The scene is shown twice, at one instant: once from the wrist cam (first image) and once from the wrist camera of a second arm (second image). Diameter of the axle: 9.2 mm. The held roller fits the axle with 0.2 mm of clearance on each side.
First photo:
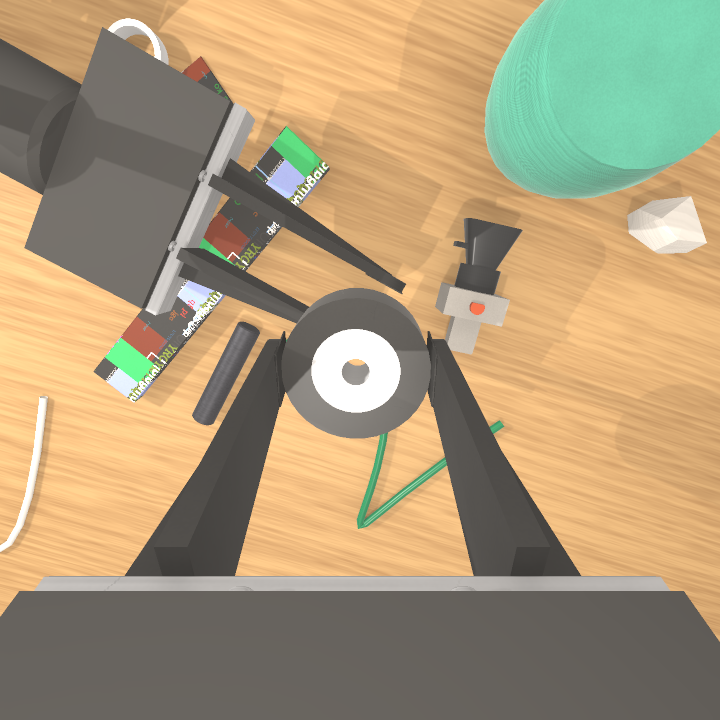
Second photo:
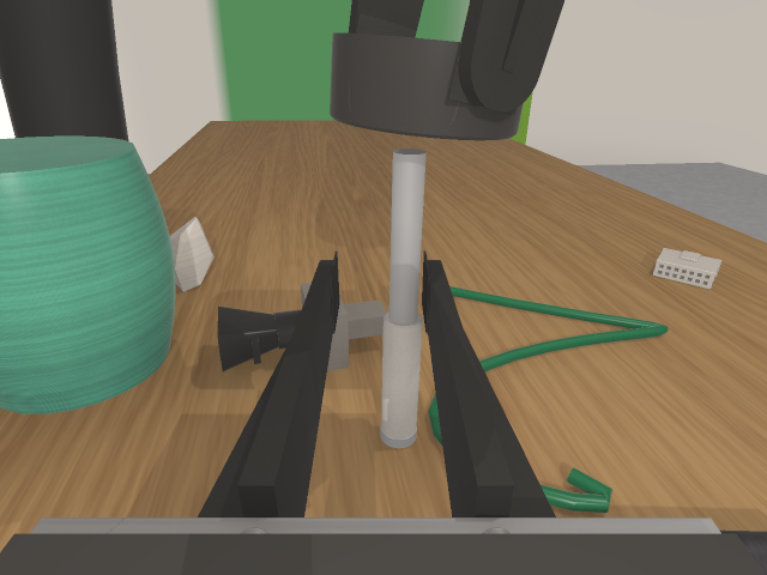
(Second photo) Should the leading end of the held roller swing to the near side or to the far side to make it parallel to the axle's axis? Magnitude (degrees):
0.8 deg to the far side

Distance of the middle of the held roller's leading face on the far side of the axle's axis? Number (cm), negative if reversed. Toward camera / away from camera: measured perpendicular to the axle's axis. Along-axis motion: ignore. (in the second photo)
+0.2

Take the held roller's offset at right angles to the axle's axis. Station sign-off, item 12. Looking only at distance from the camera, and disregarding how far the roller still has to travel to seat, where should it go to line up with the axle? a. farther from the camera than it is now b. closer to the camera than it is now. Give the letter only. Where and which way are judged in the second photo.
b

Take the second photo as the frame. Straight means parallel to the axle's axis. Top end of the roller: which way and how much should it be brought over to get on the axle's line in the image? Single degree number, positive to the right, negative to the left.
-4.0°

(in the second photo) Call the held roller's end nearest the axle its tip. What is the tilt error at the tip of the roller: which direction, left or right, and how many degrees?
Left, 4.0°

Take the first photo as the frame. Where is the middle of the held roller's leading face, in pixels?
(357, 353)

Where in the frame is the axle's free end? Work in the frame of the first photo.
(357, 339)

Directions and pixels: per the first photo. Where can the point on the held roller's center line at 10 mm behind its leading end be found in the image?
(356, 362)

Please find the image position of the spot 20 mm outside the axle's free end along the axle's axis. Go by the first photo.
(357, 352)

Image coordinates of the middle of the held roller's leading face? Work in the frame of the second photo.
(422, 124)

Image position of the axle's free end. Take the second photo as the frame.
(409, 151)

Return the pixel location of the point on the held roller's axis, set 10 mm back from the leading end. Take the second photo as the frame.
(427, 85)

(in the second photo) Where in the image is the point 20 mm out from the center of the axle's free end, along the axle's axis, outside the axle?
(412, 72)

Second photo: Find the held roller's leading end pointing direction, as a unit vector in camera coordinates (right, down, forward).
[-0.09, 0.90, 0.42]

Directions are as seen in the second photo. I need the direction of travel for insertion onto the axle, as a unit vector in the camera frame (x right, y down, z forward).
[-0.02, 0.90, 0.43]

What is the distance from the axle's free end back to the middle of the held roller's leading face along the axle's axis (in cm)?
0.7

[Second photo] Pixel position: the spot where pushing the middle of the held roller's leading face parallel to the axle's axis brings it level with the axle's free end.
(421, 150)

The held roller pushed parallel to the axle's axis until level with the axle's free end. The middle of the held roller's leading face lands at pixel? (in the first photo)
(357, 349)

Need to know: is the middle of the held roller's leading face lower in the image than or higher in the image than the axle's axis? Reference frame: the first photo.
lower

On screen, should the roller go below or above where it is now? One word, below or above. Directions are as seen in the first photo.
above
